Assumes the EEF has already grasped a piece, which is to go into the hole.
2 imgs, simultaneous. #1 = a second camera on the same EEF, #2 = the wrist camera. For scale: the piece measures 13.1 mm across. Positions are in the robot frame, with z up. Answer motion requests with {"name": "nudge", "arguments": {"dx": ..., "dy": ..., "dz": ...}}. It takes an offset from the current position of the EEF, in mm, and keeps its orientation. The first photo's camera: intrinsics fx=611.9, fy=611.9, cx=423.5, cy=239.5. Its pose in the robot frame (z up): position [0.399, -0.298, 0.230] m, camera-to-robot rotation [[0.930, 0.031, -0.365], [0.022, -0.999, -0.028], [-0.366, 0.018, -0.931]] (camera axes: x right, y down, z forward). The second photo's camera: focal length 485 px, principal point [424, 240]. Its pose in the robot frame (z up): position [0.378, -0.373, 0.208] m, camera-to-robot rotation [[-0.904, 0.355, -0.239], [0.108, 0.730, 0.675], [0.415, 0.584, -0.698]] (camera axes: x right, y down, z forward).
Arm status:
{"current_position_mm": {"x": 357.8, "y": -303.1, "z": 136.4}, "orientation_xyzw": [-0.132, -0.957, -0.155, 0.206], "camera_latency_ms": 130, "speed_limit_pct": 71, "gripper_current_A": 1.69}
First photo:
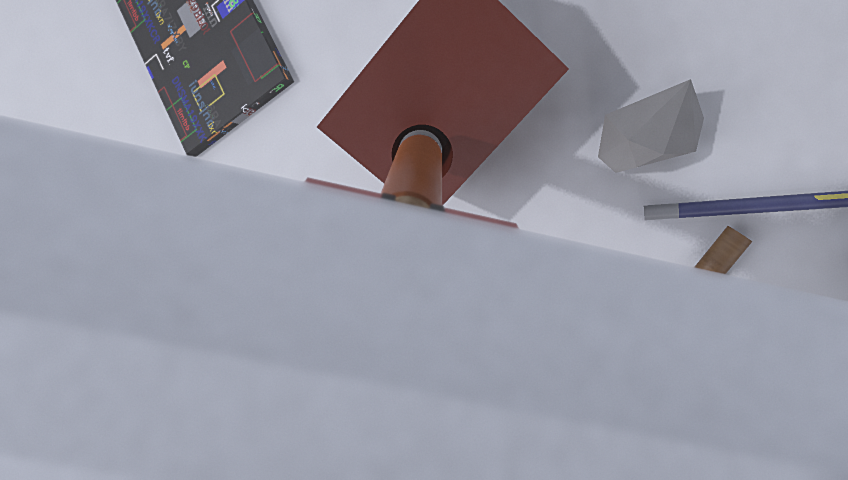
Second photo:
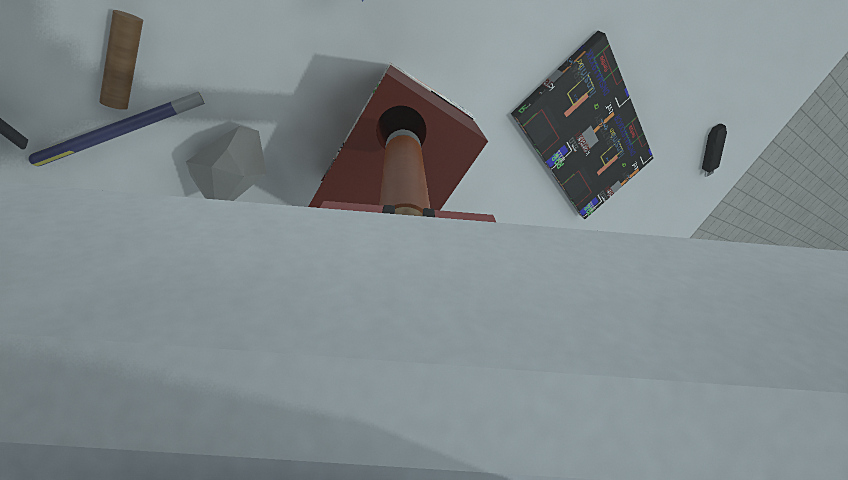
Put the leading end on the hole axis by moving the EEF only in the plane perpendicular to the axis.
{"name": "nudge", "arguments": {"dx": -0.1, "dy": -3.4, "dz": -1.2}}

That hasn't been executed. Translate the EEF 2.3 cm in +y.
{"name": "nudge", "arguments": {"dx": 0.0, "dy": 23.0, "dz": 0.0}}
